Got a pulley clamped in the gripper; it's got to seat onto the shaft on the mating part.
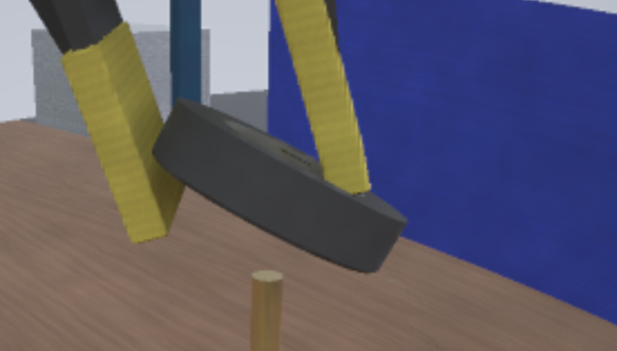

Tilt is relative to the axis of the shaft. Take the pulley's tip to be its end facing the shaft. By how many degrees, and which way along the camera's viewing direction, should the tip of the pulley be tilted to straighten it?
6.3° away from the camera

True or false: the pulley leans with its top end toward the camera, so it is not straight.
False

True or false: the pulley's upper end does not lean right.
false

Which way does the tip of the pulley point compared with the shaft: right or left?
Left

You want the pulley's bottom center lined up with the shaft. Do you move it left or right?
right

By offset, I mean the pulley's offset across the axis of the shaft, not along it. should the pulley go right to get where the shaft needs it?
yes
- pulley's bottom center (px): (265, 209)
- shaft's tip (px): (267, 275)
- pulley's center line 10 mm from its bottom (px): (292, 160)
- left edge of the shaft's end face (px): (251, 275)
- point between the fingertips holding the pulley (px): (252, 192)
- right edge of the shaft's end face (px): (283, 276)
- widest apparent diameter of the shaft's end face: 31 px
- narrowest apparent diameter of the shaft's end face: 11 px
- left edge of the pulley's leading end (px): (151, 151)
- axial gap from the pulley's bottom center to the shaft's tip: 13.5 mm
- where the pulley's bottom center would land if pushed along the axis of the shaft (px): (263, 279)
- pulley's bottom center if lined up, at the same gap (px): (269, 205)
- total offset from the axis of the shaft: 2.4 mm
